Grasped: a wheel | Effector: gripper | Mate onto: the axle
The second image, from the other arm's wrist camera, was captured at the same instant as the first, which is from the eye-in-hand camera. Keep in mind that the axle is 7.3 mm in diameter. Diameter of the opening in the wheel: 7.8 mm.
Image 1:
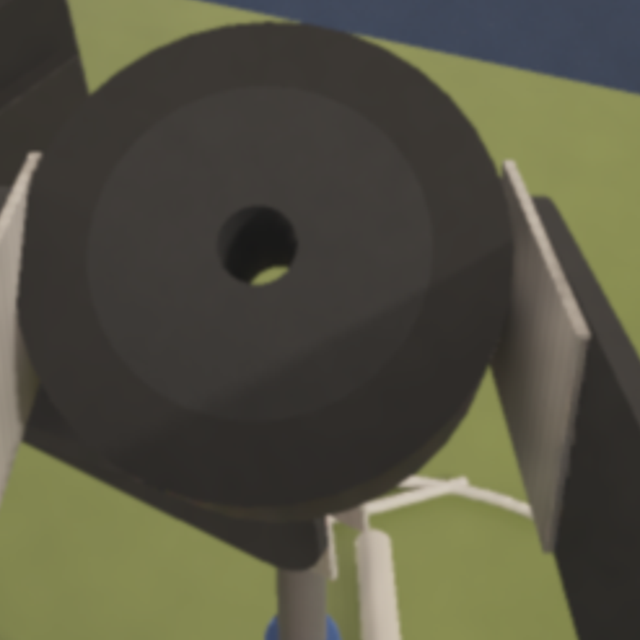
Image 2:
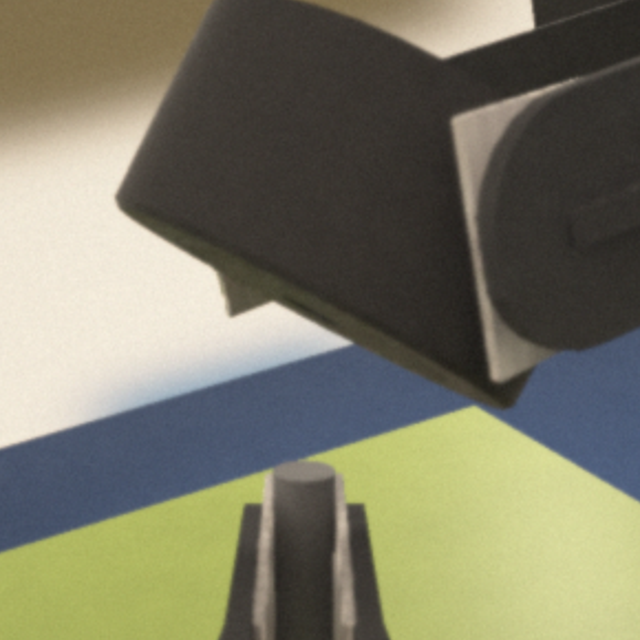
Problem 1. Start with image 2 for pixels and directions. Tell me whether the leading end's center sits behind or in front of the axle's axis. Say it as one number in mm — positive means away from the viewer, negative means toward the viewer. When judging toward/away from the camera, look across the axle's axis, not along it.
-2

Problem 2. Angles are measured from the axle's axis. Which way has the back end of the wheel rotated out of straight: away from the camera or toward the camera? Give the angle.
Away from the camera, 13°

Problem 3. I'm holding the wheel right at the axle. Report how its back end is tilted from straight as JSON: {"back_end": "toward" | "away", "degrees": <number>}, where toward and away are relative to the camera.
{"back_end": "away", "degrees": 13}
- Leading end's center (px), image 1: (279, 300)
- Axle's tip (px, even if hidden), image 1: (298, 408)
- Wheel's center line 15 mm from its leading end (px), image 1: (265, 264)
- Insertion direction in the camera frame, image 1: [0.04, 0.78, 0.62]
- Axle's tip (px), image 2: (304, 470)
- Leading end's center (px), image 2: (312, 312)
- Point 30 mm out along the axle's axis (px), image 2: (304, 205)
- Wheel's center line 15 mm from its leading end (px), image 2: (376, 187)
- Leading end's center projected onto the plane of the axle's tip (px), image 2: (311, 475)
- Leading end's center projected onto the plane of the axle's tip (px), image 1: (283, 407)

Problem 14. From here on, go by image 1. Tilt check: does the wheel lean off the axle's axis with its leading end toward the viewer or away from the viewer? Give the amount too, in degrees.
Away, 30°
